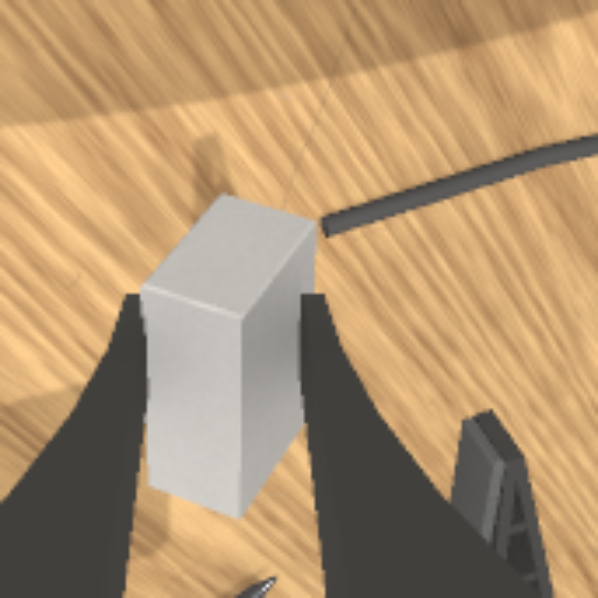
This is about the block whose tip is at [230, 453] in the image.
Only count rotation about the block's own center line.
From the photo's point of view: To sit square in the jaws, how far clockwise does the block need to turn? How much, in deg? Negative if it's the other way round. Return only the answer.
-27
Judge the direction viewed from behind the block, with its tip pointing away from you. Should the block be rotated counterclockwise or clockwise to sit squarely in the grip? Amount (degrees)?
counterclockwise, 27 degrees
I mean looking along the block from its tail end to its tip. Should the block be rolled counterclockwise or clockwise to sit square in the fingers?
counterclockwise
